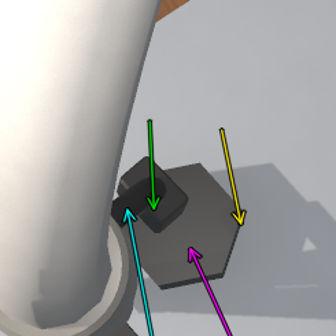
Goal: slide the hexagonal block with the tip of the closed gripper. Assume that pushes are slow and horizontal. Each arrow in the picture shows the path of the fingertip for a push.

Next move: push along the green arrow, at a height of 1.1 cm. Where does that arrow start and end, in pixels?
From (149, 121) to (153, 208)

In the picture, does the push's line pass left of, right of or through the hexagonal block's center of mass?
Left of it

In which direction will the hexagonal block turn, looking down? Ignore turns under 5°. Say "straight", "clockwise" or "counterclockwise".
counterclockwise
